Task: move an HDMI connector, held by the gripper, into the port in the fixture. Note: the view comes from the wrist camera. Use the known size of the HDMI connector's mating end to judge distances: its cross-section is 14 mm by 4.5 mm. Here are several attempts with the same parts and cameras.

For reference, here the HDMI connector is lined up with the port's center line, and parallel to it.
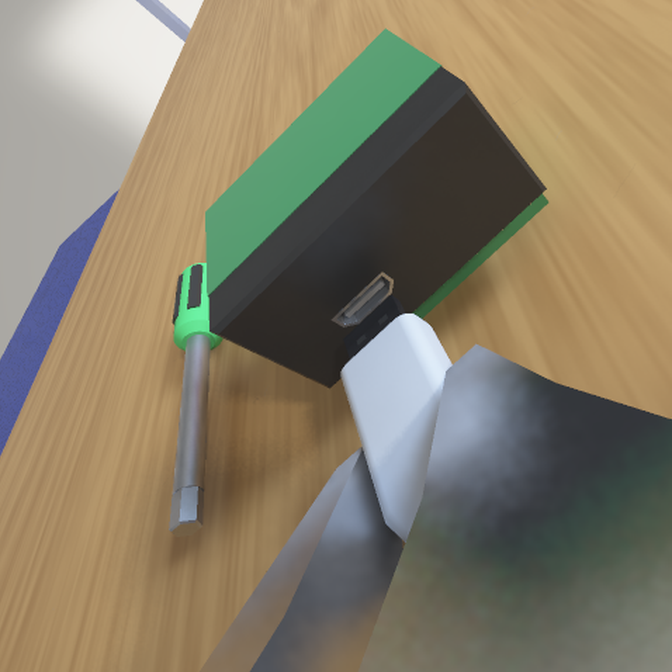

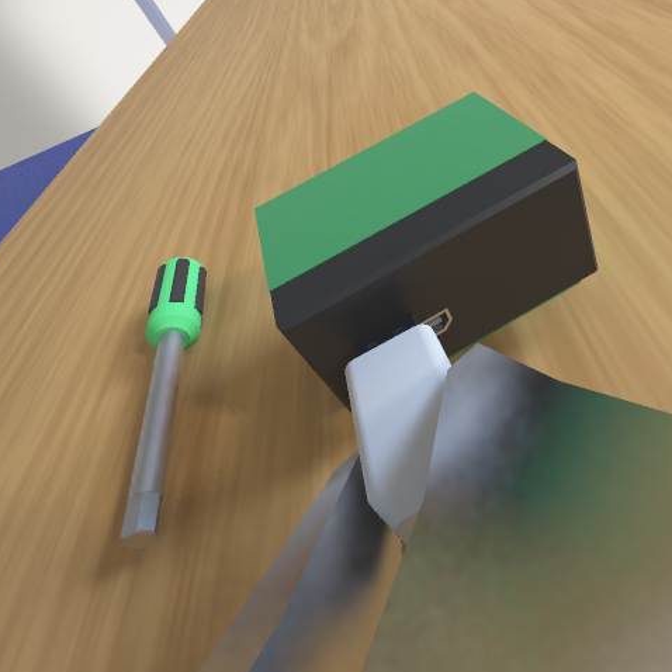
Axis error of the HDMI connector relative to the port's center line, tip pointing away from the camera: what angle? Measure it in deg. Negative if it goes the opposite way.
11
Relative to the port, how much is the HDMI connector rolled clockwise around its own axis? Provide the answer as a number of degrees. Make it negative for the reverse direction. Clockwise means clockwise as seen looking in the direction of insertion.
0
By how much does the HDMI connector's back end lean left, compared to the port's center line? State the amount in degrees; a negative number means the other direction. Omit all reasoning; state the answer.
3
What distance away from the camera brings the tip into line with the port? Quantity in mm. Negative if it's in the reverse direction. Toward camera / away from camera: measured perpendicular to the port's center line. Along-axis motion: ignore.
5.7
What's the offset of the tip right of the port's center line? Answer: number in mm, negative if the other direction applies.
-7.1

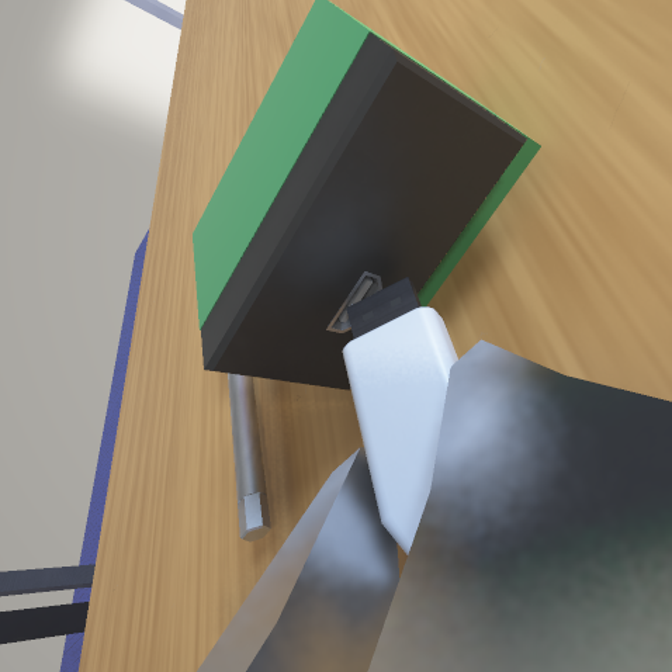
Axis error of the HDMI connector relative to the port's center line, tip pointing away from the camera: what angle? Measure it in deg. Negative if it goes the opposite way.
-12
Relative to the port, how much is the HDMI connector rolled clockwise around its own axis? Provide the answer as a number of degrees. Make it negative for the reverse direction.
27
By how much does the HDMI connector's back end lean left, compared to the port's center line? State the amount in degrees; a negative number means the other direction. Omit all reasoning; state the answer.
8
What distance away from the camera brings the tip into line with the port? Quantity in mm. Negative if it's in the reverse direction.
1.7
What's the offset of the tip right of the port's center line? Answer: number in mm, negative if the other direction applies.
5.1
